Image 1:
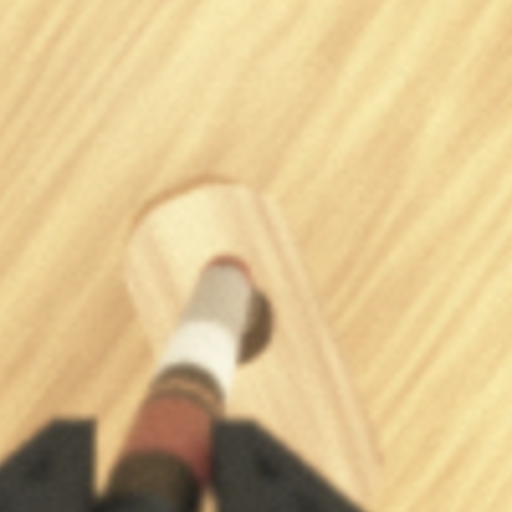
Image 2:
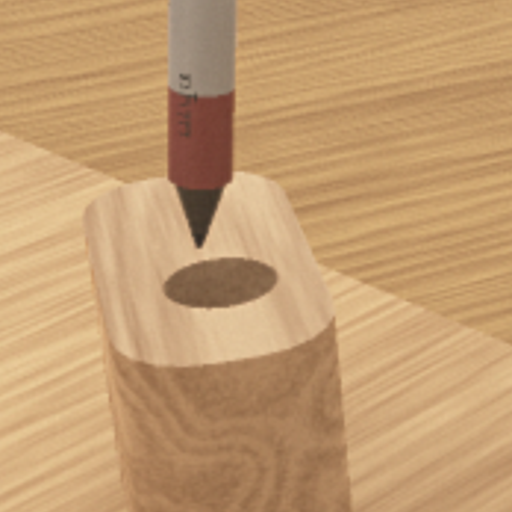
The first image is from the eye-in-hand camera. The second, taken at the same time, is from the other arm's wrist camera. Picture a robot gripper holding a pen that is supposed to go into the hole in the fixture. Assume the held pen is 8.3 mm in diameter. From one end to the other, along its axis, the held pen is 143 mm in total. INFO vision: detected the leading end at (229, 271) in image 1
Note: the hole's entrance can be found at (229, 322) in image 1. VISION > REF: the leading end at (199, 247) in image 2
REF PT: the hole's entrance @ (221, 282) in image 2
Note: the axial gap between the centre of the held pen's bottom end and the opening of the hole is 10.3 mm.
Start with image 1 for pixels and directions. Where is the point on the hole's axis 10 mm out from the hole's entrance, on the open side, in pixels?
(232, 330)
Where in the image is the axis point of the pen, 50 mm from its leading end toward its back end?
(211, 324)
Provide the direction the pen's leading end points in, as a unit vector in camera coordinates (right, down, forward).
[0.09, -0.07, 0.99]
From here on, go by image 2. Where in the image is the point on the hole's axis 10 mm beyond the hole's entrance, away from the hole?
(213, 217)
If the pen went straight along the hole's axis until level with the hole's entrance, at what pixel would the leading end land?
(207, 315)
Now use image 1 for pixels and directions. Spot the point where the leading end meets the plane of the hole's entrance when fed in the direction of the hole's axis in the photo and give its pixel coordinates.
(225, 265)
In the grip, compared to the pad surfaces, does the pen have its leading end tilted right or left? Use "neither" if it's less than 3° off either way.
Right
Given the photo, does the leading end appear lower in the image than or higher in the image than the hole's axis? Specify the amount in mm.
Higher, 10 mm
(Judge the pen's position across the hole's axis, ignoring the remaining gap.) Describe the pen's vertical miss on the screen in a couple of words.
Too far up
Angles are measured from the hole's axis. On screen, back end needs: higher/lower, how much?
Higher, 3°
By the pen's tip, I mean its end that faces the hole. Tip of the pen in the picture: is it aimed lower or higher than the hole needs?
higher
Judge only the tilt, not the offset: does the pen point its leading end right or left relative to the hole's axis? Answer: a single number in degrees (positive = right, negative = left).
6
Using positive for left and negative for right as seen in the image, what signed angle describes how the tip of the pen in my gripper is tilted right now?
-6°
